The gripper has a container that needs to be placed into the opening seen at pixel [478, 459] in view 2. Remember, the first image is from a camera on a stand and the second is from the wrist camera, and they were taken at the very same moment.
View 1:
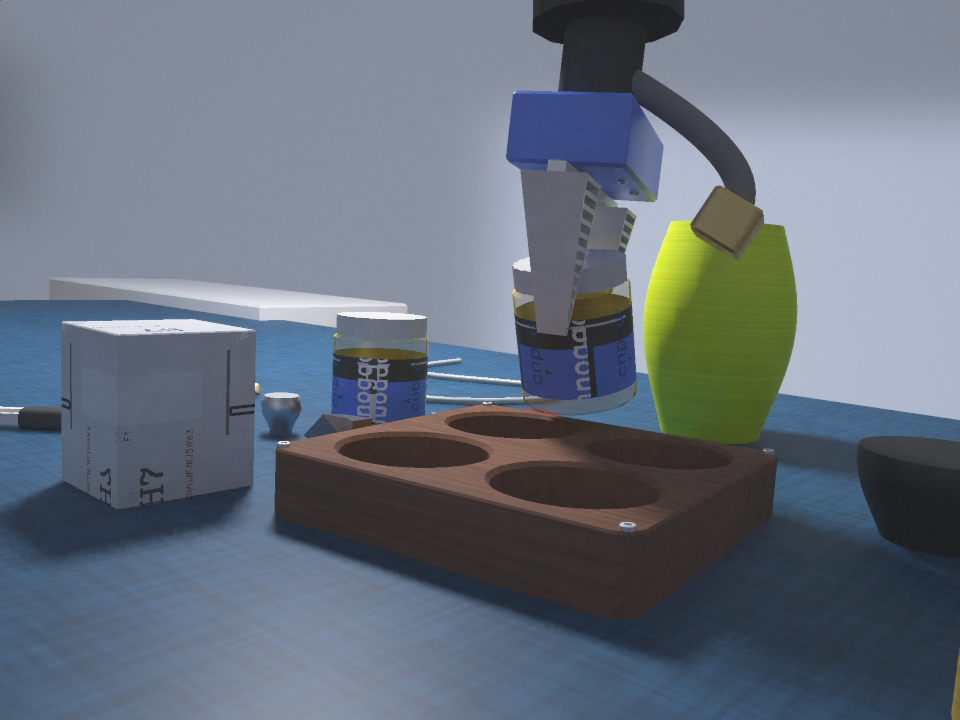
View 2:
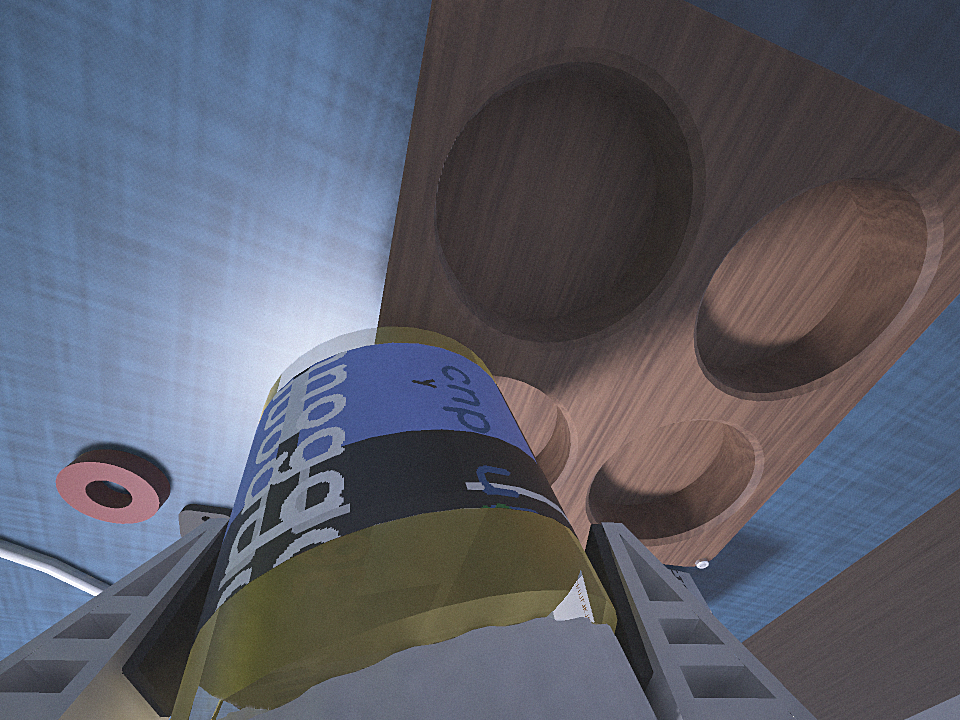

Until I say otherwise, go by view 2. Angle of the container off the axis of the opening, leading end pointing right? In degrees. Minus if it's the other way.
-12
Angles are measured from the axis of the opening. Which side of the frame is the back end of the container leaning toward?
Right
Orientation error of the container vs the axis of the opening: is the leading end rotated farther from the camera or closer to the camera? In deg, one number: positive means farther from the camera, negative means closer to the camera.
-5
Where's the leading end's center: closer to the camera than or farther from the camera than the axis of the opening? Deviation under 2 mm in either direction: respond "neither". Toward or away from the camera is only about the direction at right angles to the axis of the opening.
Closer
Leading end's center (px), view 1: (579, 396)
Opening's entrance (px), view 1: (512, 424)
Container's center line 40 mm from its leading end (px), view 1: (573, 323)
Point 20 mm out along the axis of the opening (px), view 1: (514, 385)
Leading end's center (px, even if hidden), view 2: (390, 421)
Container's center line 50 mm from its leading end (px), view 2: (416, 630)
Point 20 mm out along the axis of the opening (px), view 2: (483, 507)
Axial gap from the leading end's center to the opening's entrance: 13.8 mm
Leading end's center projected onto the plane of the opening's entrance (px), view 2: (397, 392)
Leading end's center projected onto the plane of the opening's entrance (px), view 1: (578, 422)
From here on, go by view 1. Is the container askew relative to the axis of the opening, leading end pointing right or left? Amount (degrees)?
Right, 8°
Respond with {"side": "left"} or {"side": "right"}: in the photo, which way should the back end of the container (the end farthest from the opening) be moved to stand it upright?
{"side": "right"}
